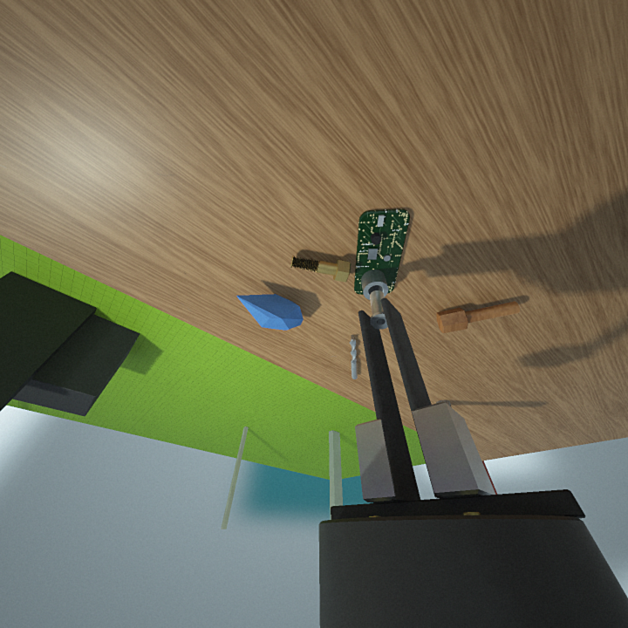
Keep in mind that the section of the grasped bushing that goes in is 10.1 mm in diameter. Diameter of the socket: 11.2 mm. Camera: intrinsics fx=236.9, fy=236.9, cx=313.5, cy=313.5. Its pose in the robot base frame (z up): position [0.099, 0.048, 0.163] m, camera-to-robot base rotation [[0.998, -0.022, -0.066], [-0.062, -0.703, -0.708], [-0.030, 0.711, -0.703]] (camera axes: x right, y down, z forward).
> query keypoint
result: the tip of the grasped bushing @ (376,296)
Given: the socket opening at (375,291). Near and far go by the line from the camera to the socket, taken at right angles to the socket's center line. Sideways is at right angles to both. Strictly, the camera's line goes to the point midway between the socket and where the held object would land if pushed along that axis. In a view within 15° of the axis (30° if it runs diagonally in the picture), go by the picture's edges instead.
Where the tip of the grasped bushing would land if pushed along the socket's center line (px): (374,286)
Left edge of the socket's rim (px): (368,293)
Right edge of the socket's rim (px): (383,289)

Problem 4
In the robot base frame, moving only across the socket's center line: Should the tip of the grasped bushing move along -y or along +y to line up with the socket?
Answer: -y

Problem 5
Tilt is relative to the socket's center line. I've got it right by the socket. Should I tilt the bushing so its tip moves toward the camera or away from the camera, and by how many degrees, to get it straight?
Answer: Tip toward the camera, 5°

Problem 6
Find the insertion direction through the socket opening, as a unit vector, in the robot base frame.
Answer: [0.00, 0.00, -1.00]

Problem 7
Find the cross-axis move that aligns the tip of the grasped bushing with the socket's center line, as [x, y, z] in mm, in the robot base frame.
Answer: [1.5, -4.9, 0.0]
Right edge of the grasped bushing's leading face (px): (383,294)
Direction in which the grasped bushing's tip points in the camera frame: [0.10, -0.65, 0.75]

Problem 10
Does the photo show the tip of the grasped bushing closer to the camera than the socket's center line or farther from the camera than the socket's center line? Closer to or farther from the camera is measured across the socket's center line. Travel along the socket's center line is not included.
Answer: Closer

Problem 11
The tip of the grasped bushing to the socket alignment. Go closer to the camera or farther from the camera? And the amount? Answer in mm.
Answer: Farther, 5 mm

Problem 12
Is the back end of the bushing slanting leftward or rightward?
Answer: It slants leftward.

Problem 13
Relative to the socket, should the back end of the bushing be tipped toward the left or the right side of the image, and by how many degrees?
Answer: Toward the right side, 2 degrees
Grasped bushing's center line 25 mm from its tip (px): (380,318)
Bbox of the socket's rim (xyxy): [368, 285, 383, 296]
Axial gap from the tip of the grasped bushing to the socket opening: 11 mm
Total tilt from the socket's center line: 6°
